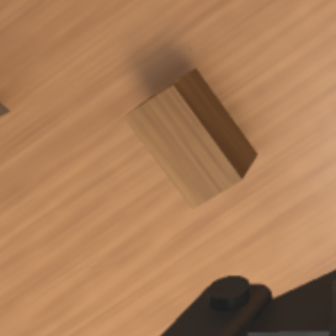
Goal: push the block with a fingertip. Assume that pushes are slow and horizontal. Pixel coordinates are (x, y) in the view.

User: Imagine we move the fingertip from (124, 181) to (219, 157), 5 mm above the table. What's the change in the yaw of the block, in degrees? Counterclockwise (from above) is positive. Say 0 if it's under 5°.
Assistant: 48
